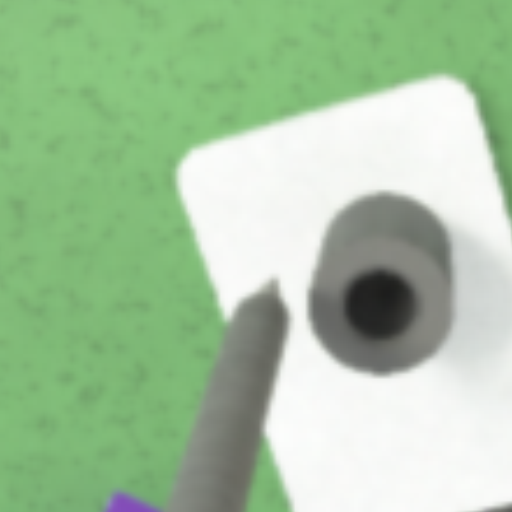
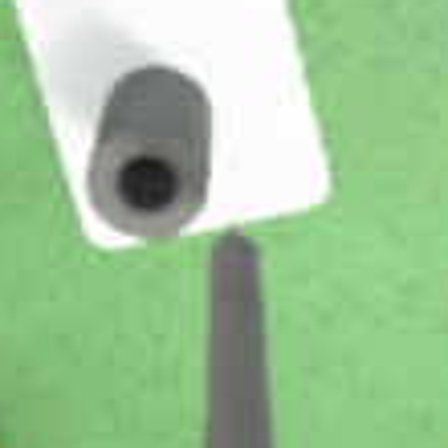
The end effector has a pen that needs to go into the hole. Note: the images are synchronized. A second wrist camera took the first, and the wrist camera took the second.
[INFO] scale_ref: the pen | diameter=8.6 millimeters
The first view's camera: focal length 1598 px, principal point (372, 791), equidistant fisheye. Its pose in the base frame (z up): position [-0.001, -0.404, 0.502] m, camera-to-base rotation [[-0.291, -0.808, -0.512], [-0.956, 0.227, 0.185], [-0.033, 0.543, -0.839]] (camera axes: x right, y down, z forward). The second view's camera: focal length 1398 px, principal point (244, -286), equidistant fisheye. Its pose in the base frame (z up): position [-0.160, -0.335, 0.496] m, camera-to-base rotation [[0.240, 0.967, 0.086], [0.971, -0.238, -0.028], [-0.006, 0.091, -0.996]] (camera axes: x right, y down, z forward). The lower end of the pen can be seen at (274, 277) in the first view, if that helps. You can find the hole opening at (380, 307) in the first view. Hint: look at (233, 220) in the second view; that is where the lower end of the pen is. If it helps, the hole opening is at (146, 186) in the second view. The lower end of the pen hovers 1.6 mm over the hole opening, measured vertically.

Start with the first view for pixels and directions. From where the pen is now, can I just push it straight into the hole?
No. Swing the pen's back end 6° toward the camera, pivoting on its leading end. Shift the pen 16.6 mm right and 1.5 mm away from the camera. Then guide it straight in.
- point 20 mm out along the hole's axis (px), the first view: (376, 345)
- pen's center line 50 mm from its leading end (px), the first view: (232, 417)
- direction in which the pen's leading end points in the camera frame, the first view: [0.05, -0.62, 0.78]
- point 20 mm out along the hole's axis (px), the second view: (138, 234)
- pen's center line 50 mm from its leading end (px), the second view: (236, 336)
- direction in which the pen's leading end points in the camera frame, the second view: [-0.02, 0.01, 1.00]
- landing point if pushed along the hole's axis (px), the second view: (233, 216)
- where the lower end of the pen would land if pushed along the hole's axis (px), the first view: (275, 274)
